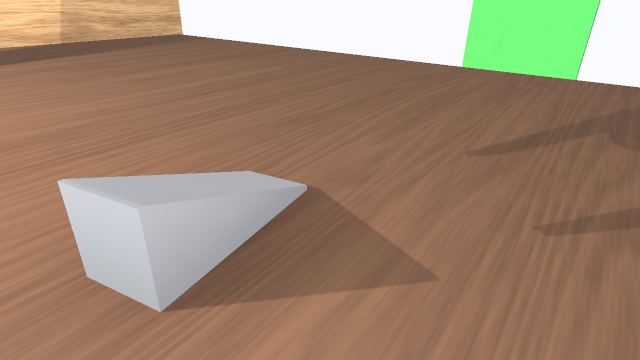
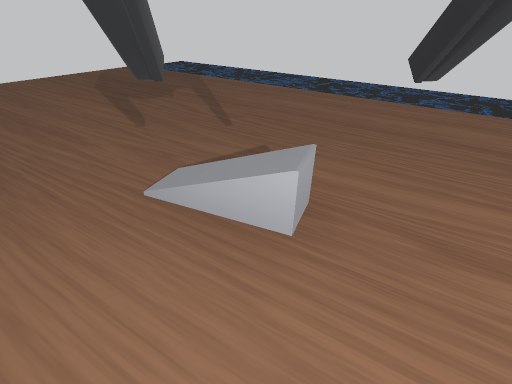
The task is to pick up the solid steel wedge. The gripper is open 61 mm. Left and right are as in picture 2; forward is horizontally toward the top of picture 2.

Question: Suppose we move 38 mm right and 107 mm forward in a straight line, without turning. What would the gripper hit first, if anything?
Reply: Nothing
